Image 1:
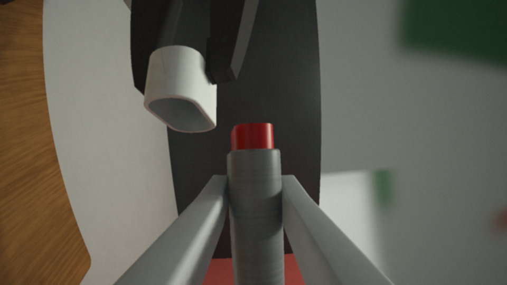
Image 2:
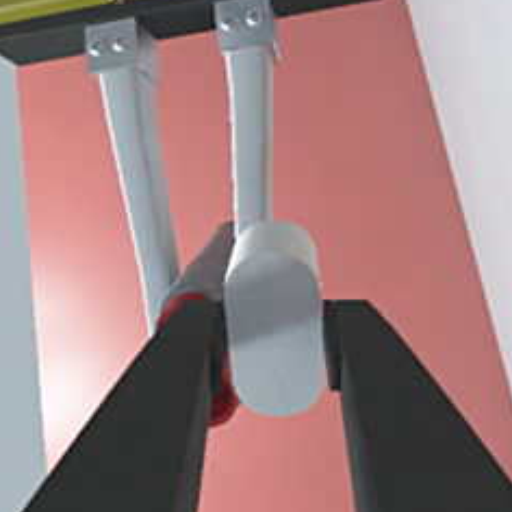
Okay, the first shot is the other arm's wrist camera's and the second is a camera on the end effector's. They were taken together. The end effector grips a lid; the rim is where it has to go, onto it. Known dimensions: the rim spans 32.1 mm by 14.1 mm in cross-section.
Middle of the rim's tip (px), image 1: (249, 129)
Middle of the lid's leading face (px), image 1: (182, 117)
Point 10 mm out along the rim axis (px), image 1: (248, 105)
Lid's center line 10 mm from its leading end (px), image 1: (184, 92)
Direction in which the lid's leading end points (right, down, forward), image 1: [0.04, 0.97, -0.26]
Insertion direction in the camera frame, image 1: [0.04, 0.99, -0.09]
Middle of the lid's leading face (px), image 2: (277, 293)
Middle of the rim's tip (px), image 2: (195, 367)
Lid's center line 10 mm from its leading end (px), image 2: (276, 316)
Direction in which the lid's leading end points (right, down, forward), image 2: [0.04, -0.25, 0.97]
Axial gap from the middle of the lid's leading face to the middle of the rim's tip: 3.1 mm
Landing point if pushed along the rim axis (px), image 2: (278, 289)
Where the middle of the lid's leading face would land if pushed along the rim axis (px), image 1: (182, 126)
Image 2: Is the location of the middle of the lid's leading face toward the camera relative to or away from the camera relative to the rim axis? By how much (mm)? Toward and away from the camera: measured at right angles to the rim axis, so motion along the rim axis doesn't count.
25.3 mm toward
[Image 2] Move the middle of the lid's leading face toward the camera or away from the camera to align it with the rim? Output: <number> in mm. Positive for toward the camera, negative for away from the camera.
-25.3
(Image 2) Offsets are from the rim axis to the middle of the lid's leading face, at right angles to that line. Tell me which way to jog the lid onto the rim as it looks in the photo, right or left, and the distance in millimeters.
Left, 13.3 millimeters
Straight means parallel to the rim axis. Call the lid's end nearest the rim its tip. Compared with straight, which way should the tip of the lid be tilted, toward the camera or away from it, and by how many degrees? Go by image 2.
Away from the camera, 9°
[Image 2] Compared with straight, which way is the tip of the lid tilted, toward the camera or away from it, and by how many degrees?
Toward the camera, 9°
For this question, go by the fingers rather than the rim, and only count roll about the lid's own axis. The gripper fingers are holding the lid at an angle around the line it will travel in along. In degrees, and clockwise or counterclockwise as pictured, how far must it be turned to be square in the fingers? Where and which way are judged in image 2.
3 degrees, clockwise
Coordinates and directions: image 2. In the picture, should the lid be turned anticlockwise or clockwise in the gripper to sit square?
clockwise
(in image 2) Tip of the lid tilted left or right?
Left
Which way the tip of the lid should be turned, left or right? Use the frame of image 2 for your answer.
It should be turned to the right.
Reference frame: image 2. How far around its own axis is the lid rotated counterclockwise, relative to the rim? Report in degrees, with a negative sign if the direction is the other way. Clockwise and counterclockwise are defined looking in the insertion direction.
-15
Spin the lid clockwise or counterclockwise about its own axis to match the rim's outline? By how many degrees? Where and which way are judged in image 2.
15 deg counterclockwise
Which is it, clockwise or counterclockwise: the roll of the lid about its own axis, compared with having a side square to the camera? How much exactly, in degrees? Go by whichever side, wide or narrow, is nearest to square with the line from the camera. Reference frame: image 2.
7 deg counterclockwise
